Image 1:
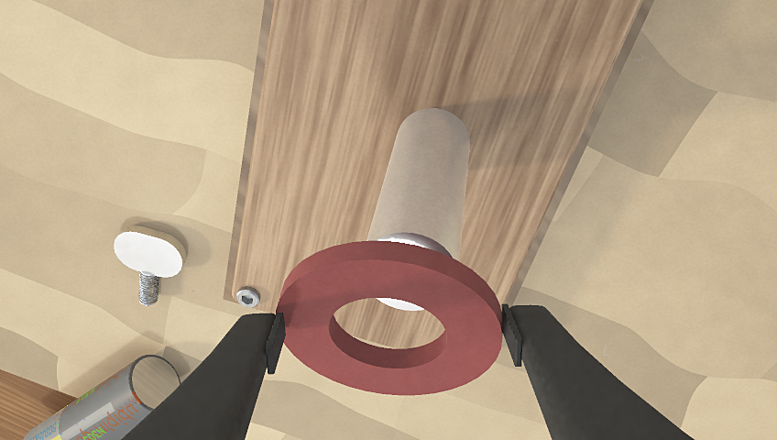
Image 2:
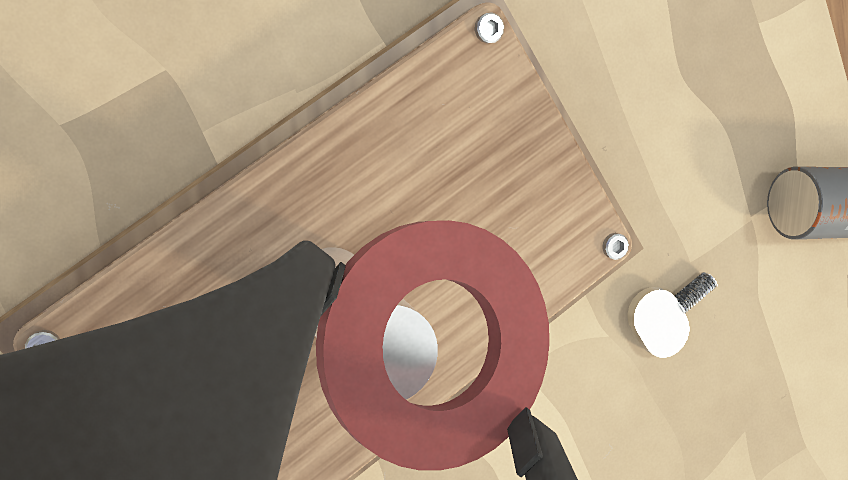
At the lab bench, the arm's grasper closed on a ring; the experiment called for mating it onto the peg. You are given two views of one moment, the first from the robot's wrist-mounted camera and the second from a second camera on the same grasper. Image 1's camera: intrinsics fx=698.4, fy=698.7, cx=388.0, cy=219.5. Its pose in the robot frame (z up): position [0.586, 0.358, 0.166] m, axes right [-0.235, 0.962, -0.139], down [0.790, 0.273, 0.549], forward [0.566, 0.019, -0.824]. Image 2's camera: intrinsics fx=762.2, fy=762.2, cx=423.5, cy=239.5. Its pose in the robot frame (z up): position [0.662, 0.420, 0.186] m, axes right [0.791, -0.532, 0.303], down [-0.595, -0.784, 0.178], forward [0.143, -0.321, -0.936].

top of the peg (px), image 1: [408, 273]
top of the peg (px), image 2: [388, 355]
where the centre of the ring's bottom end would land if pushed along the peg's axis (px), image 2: [424, 334]
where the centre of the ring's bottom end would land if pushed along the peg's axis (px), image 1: [393, 300]
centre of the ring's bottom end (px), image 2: [432, 341]
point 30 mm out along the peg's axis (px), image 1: [384, 399]
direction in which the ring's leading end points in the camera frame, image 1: [0.11, -0.71, 0.70]
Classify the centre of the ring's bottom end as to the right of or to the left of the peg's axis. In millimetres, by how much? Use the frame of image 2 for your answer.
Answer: 6.5 mm right
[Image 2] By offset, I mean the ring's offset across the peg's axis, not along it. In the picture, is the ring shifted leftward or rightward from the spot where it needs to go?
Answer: It's shifted rightward.
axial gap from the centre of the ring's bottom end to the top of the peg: 4.2 mm
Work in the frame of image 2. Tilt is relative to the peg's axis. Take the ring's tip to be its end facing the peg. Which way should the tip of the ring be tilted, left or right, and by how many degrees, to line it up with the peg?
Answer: Right, 7 degrees
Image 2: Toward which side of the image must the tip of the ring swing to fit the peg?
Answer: Right
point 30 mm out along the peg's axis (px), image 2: [446, 428]
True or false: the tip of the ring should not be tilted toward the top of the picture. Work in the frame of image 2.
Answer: False
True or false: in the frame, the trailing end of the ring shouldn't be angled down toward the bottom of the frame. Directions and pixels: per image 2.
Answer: False
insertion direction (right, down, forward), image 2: [-0.30, -0.18, 0.94]
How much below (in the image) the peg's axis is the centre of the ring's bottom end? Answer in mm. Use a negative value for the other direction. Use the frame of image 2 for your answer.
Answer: -3.2
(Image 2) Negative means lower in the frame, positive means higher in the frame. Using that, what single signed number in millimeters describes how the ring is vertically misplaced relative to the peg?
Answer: +3.2 mm
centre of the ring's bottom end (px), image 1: [390, 315]
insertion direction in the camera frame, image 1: [0.14, -0.55, 0.82]
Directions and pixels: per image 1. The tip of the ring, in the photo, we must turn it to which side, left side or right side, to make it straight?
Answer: right
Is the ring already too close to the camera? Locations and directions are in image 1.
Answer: No
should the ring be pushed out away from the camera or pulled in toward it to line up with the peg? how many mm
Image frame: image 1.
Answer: pulled in toward the camera, 7.1 mm
